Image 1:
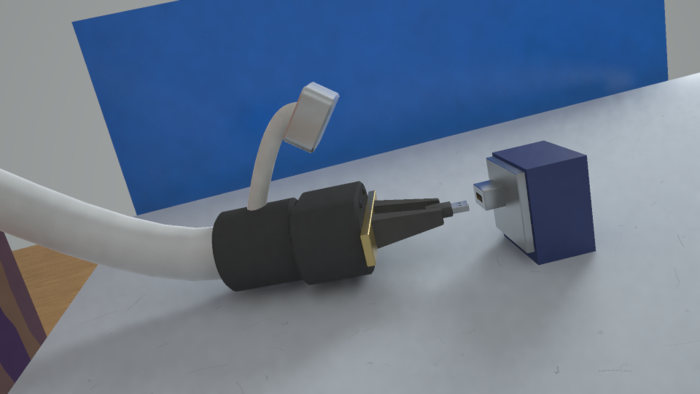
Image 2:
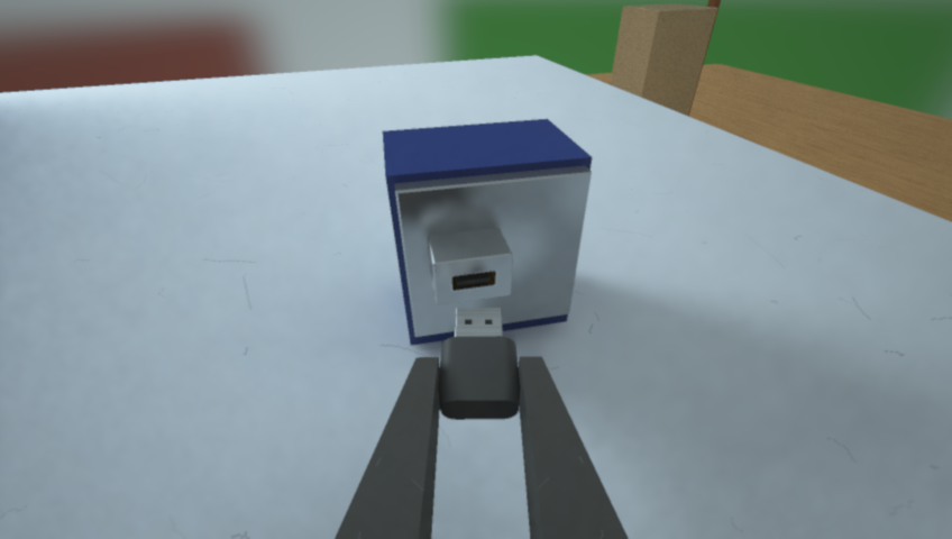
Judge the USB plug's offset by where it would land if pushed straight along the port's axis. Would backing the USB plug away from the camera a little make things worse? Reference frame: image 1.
Yes
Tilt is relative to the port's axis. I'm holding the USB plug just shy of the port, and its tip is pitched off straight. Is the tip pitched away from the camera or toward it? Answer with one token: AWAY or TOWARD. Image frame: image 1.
TOWARD
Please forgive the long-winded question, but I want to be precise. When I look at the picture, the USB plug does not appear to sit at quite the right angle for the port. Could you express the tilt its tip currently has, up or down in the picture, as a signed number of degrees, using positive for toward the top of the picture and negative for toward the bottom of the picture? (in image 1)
-3°
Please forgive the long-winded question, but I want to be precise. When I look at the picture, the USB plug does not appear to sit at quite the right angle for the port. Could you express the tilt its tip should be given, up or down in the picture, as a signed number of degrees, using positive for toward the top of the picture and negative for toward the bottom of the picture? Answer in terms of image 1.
+3°
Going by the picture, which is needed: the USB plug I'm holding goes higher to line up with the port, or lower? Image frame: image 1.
higher
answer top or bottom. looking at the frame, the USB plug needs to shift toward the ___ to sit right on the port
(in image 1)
top
